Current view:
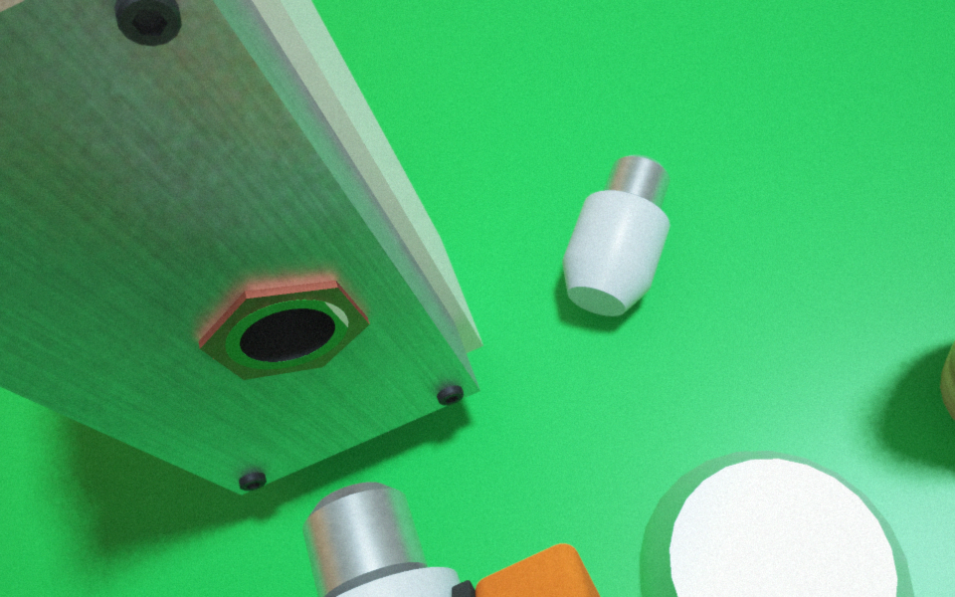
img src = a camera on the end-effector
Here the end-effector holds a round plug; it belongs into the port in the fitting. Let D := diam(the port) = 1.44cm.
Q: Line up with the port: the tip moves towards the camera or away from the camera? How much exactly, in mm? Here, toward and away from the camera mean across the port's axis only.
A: 1 mm away
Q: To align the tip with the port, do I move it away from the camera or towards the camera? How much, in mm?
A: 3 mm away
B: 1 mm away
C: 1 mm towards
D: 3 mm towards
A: B
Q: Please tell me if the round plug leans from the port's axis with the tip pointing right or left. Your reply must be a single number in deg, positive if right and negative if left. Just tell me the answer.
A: -1
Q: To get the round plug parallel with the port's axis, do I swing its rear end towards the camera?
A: no
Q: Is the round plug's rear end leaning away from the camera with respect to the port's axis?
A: no
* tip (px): x=351, y=500
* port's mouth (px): x=288, y=336
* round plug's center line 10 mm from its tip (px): x=371, y=572
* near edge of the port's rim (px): x=281, y=310
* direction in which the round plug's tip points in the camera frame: [-0.34, -0.78, 0.53]
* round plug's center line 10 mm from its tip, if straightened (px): x=370, y=573
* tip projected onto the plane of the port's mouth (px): x=306, y=328
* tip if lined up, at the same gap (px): x=331, y=508
